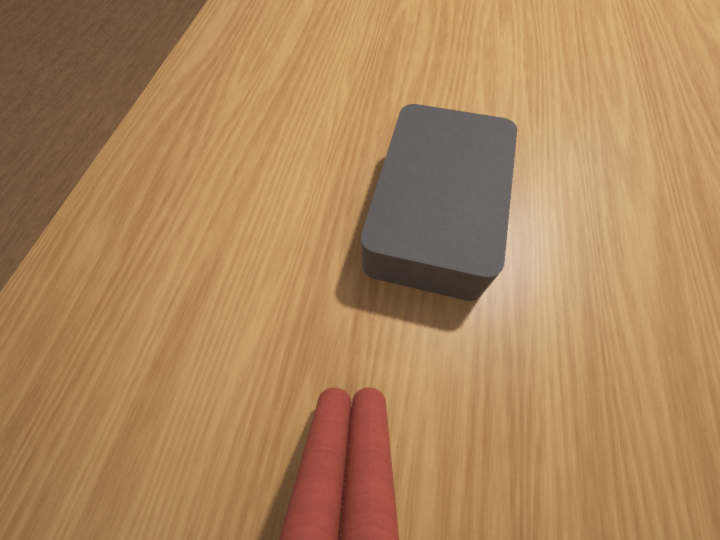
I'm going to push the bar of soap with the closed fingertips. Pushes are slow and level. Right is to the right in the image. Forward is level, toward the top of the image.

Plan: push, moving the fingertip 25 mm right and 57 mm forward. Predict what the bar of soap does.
It slides along with almost no turn.

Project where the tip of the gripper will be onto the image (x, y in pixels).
[414, 251]

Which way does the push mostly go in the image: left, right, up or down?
up
